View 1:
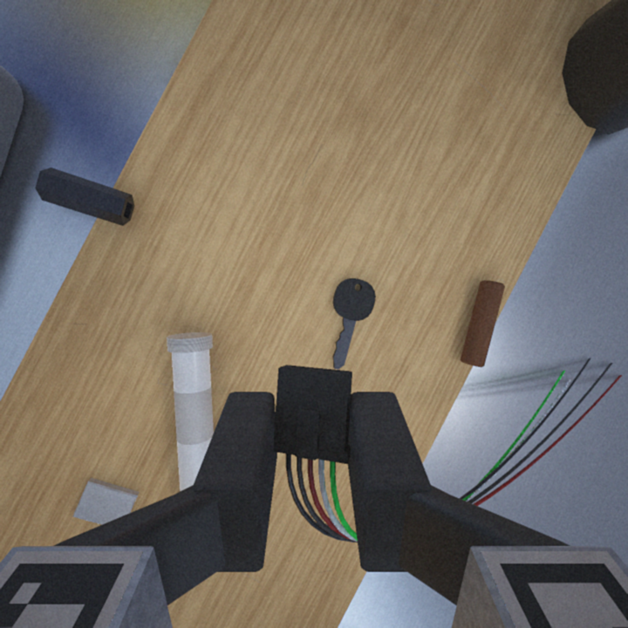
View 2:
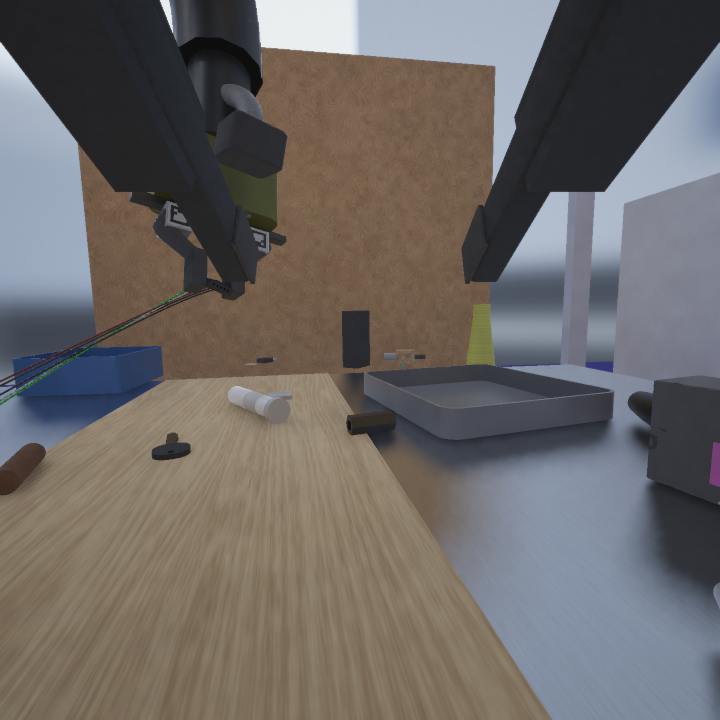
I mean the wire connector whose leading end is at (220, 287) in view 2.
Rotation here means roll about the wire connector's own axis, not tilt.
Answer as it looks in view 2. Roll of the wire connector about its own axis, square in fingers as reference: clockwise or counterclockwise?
clockwise
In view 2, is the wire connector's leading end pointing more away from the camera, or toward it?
toward
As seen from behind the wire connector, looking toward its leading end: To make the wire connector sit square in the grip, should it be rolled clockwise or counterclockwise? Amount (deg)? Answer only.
clockwise, 15 degrees
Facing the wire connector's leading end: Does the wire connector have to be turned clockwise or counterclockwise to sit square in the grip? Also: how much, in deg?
counterclockwise, 15 degrees
